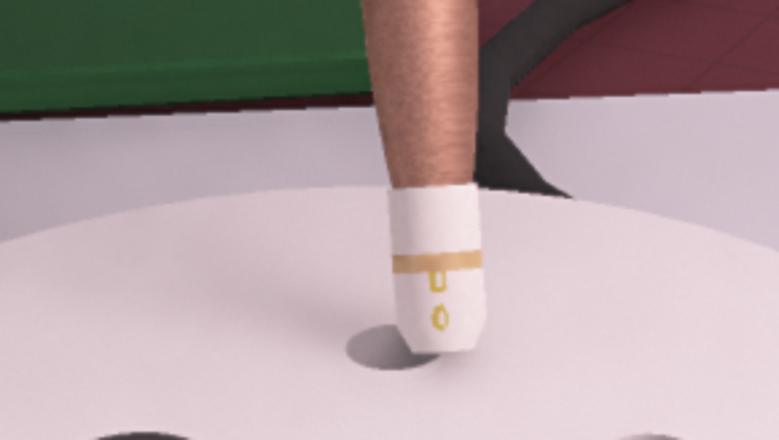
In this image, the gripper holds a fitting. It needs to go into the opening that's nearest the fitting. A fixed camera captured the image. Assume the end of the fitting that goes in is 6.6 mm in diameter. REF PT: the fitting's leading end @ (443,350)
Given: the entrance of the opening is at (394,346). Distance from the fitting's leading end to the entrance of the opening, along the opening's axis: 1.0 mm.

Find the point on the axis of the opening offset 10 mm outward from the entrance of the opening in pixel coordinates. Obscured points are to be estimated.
(390,225)
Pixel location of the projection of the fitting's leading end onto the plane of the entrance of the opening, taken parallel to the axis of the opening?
(443,362)
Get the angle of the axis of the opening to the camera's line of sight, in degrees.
62°
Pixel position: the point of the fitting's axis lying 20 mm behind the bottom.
(424,78)
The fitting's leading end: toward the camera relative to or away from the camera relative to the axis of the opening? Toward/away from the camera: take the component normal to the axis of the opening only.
Toward
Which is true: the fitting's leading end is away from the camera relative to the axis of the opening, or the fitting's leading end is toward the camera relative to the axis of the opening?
Toward
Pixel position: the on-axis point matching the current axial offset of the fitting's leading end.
(394,334)
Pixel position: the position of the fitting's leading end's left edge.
(412,352)
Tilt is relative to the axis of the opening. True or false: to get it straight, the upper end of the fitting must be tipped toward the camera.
True
